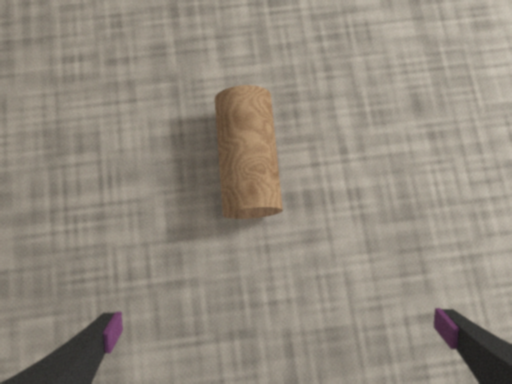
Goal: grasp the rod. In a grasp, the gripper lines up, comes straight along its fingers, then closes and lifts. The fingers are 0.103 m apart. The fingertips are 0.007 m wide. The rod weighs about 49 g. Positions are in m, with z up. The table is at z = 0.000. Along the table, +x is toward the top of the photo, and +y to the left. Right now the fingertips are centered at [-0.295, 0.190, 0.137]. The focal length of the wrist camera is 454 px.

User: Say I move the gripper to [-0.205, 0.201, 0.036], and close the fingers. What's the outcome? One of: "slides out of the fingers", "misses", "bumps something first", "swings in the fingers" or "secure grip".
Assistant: slides out of the fingers

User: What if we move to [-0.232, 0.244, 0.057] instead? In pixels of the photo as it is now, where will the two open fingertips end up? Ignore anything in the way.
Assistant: [67, 190] and [262, 189]

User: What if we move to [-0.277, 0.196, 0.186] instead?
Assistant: [43, 251] and [481, 248]

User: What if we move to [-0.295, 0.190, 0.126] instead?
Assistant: [131, 319] and [421, 316]
